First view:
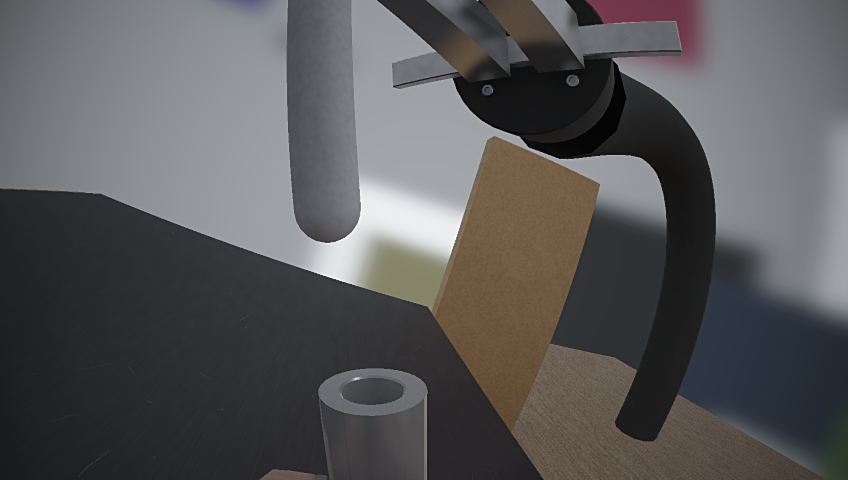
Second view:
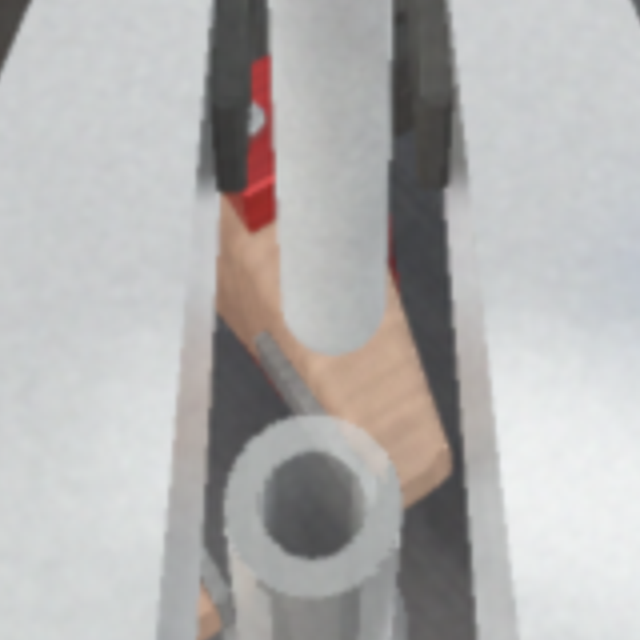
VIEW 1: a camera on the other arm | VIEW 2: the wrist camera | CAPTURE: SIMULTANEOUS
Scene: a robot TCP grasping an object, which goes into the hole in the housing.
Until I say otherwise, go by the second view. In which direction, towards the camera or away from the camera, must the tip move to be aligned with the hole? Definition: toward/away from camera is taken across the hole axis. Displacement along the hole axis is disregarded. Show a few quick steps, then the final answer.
The second view: tip at [334, 330], hole at [313, 502]
The first view: tip at [330, 241], hole at [372, 388]
Let g be the gap along the axis, d the offset away from the second view's camera, and s the offset to the right in the second view
s ≈ 1.7 mm
In the second view it looks 12.5 mm out along the axis: 0.36 g + 0.93 d - 0.01 s = 12.5
In the first view it looks 17.6 mm out along the axis: 0.9 g - 0.33 d + 0.29 s = 17.6
Solving: g = 21.0 mm, d = 5.3 mm
Final answer: Towards

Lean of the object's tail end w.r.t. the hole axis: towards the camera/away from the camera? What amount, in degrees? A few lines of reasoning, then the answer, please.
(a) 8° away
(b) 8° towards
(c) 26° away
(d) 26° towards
If it were straight, the object would be seen about 27° from end-on
It's seen about 35° from end-on
Its tail end leans 35 - 27 = 8° away from the camera, so its tip points towards the camera
Final answer: a

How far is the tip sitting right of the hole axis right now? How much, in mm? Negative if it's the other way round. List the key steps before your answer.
Tip at [334, 330], hole at [313, 502]
Gap along the axis ≈ 21.0 mm
Pushed straight in, it lands at [332, 442]
Its miss has a component of 19.2 px right
Scale that way ≈ 11.37 px/mm
Offset = 19.2 / 11.37 = 1.7 mm
Final answer: 1.7
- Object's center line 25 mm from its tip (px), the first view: [319, 43]
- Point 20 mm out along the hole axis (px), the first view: [368, 248]
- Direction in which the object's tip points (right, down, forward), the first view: [0.06, 0.98, 0.17]
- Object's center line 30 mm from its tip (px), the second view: [331, 68]
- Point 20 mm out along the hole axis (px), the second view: [312, 400]
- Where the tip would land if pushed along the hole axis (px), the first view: [338, 398]
